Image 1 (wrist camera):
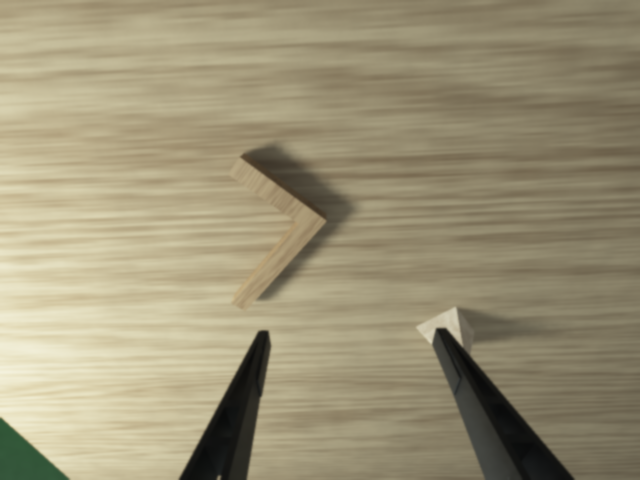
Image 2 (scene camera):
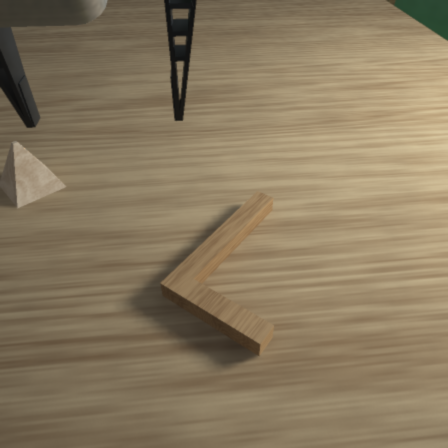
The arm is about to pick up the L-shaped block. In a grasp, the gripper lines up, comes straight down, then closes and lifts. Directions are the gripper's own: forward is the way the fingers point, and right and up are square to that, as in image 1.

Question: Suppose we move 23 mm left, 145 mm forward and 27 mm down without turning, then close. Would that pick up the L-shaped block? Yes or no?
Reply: No
